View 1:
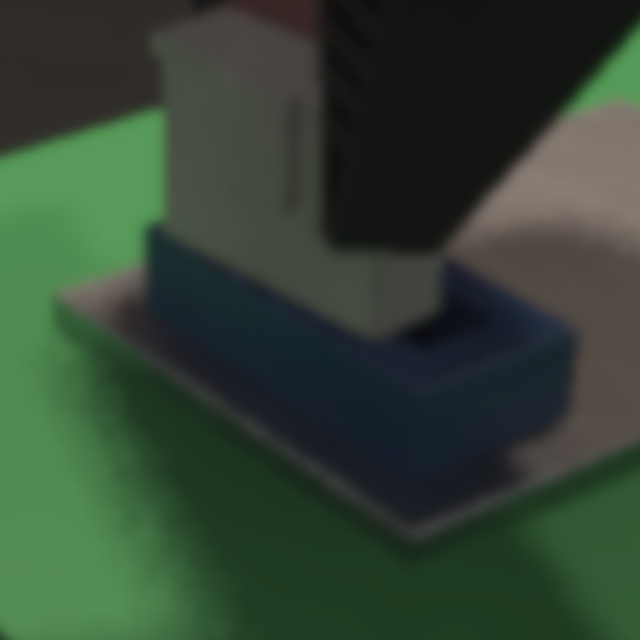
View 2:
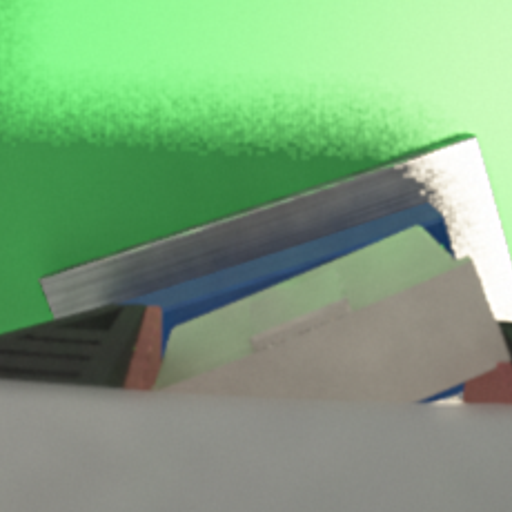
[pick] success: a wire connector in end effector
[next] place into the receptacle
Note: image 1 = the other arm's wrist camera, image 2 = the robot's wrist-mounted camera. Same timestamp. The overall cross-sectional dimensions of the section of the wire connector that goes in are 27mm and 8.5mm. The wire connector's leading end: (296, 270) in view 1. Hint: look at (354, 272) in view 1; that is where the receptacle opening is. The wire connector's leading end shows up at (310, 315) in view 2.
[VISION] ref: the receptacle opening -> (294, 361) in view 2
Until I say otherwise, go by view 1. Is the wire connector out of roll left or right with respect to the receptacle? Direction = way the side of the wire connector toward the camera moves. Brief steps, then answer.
Across its leading end, its midline runs from (192, 218) to (407, 326)
Matched to the receptacle, that would run from (202, 214) to (398, 331)
So it's rolled about 5° right
Answer: right
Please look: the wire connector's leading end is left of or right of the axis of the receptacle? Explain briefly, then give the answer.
Leading end at (296, 270), receptacle at (354, 272)
Gap along the axis ≈ 0.2 mm
Pushed straight in, it lands at (295, 272)
Its miss has a component of 58.2 px left
Scale that way ≈ 11.32 px/mm
Offset = 58.2 / 11.32 = 5.1 mm
Answer: left
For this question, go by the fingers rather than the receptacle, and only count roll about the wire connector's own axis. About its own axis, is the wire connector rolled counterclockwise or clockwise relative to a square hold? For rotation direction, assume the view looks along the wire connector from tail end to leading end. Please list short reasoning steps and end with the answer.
Across its leading end, its midline runs from (192, 218) to (407, 326)
Square in the fingers, that would run from (249, 203) to (347, 343)
So it's rolled about 26° counterclockwise
Answer: counterclockwise
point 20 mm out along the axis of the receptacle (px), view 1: (366, 66)
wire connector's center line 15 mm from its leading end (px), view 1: (302, 117)
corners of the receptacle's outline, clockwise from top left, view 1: (217, 228), (293, 202), (499, 320), (421, 350)
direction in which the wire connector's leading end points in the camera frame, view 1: [0.02, 0.87, 0.49]
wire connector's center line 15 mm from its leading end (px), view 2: (321, 364)
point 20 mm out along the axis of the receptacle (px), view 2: (304, 443)
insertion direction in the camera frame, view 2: [0.05, -0.15, 0.99]
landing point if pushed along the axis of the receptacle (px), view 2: (310, 314)
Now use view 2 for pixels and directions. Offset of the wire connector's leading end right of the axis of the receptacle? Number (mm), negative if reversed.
+2.4
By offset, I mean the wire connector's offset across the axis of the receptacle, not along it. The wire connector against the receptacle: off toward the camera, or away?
toward the camera
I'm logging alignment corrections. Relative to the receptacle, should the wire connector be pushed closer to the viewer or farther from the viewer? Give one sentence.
It should be pushed farther from the viewer.
